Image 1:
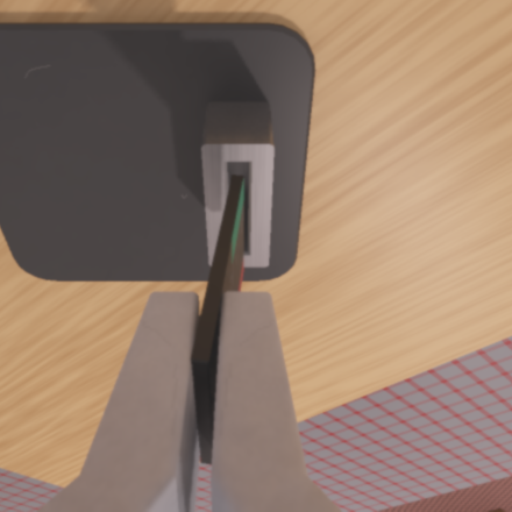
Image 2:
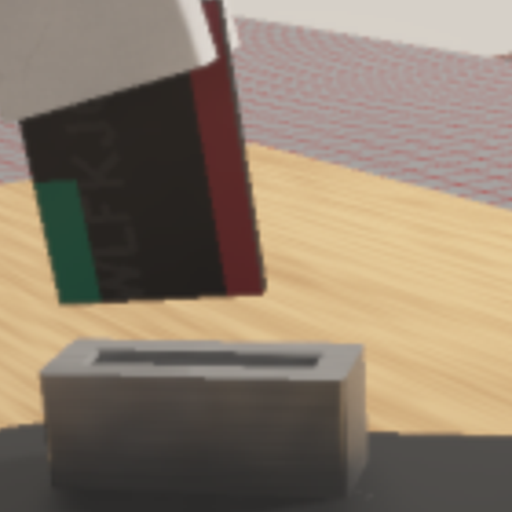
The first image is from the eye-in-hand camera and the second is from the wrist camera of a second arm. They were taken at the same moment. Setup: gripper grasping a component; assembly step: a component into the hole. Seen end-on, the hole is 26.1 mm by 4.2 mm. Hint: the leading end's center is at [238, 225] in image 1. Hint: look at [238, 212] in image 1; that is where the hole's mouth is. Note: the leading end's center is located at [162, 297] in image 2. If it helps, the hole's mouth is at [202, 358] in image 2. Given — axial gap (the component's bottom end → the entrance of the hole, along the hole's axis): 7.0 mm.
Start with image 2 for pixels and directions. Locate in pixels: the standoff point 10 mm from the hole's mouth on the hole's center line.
[195, 272]
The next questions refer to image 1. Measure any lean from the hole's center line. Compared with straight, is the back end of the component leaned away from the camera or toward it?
Toward the camera
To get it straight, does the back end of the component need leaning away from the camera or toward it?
Away from the camera
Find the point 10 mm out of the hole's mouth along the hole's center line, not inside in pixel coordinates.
[237, 253]
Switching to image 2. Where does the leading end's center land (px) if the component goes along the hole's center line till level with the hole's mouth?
[167, 357]
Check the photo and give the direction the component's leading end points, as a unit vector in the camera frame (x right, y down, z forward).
[0.14, 0.87, 0.48]
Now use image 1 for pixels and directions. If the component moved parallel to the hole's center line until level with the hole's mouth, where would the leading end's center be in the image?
[238, 197]
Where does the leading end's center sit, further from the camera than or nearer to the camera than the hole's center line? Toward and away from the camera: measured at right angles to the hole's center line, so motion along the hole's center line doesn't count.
Nearer
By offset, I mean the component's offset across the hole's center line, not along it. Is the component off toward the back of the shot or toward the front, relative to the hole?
Toward the front
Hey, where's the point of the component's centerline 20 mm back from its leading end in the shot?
[220, 326]
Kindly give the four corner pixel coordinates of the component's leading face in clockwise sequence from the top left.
[232, 173], [244, 174], [243, 270], [233, 269]
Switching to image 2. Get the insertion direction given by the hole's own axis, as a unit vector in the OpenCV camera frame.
[0.05, 0.92, 0.39]
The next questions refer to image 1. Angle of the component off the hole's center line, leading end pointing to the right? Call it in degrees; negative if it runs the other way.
7
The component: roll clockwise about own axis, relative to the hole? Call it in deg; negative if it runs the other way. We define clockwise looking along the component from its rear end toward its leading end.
0
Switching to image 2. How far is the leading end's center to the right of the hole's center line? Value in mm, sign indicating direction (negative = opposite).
-3.9
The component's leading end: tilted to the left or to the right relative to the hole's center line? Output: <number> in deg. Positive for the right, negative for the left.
5
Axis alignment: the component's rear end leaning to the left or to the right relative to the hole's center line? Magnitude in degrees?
5° left
